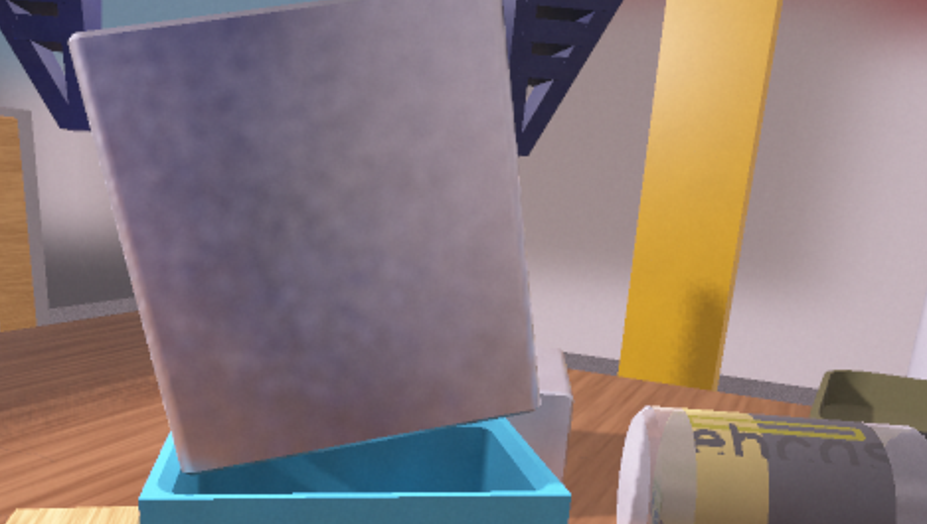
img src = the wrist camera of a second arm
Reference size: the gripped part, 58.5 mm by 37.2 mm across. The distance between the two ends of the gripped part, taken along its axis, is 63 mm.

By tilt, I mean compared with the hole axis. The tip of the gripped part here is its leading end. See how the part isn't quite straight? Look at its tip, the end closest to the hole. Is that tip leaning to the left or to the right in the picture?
Right
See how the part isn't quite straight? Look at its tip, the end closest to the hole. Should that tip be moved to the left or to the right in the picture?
Left
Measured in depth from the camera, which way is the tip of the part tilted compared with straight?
Away from the camera
